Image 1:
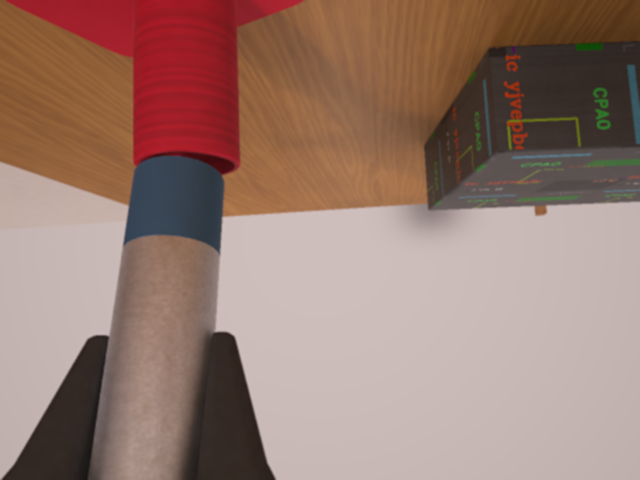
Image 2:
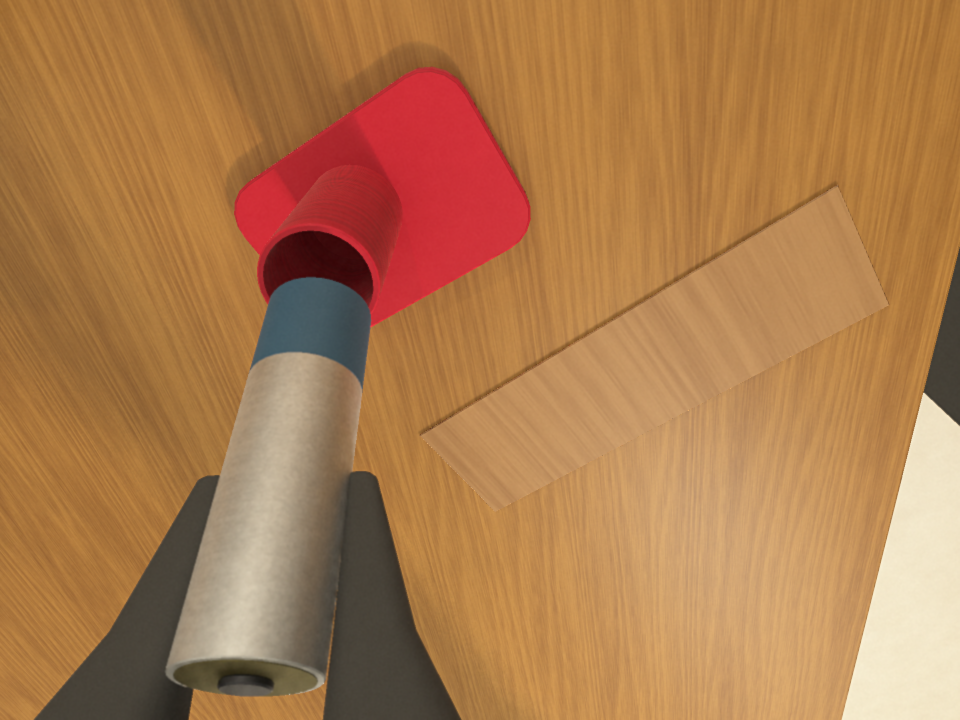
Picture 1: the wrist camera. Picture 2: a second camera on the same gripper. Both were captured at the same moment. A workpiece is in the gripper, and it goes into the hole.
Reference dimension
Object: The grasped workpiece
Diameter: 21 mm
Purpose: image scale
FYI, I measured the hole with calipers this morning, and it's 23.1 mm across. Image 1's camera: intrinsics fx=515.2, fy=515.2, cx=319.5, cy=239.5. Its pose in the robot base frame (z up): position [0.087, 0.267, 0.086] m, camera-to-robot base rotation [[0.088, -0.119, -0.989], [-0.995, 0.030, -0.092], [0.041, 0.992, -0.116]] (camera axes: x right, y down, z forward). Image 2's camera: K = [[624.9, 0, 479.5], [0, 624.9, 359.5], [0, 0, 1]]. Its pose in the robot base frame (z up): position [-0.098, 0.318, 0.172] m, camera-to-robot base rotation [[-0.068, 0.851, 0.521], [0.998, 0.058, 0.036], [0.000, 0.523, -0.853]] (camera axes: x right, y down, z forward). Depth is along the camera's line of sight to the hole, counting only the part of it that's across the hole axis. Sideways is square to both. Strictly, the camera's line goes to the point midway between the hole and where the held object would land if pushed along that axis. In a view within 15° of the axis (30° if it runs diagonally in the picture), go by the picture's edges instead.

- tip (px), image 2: (320, 313)
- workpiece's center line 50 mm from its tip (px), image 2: (275, 541)
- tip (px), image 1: (180, 179)

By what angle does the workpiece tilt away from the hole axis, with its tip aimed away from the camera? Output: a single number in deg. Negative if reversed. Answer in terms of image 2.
-15

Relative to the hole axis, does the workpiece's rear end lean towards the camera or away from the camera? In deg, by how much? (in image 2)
away, 15°
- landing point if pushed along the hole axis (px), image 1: (179, 161)

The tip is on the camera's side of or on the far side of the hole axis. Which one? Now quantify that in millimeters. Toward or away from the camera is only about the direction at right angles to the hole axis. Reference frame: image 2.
far side, 3.8 mm

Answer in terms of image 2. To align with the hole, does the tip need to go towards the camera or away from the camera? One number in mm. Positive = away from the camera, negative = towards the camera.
-3.8
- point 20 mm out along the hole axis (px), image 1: (189, 245)
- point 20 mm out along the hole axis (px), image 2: (294, 328)
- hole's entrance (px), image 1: (188, 166)

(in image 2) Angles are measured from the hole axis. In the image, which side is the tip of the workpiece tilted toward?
Left
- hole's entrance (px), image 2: (318, 283)
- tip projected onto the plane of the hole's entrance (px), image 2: (325, 303)
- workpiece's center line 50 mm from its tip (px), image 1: (157, 395)

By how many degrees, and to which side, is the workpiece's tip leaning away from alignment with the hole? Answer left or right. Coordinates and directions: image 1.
5 degrees, right
